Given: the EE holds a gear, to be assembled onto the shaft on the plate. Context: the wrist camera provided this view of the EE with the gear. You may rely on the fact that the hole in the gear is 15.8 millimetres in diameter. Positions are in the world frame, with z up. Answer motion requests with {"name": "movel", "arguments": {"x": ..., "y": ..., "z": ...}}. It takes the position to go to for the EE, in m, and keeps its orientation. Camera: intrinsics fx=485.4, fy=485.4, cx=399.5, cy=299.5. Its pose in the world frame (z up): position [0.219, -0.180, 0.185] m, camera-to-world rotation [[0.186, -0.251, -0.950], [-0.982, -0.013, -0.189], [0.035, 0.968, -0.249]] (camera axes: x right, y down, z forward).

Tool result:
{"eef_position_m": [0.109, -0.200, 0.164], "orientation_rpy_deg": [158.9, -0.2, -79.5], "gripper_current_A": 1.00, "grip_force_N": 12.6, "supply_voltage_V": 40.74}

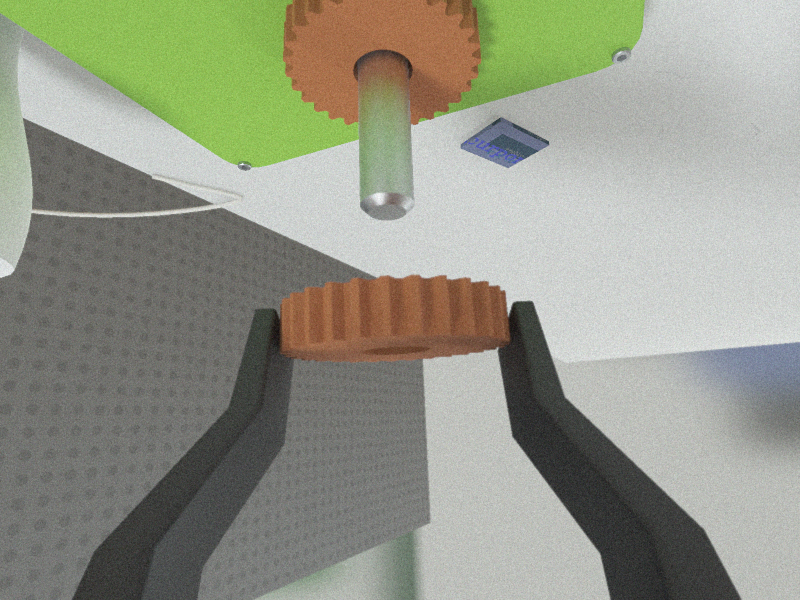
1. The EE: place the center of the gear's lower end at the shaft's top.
{"name": "movel", "arguments": {"x": 0.109, "y": -0.199, "z": 0.141}}

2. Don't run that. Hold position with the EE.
{"name": "movel", "arguments": {"x": 0.109, "y": -0.200, "z": 0.164}}

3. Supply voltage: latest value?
40.74 V
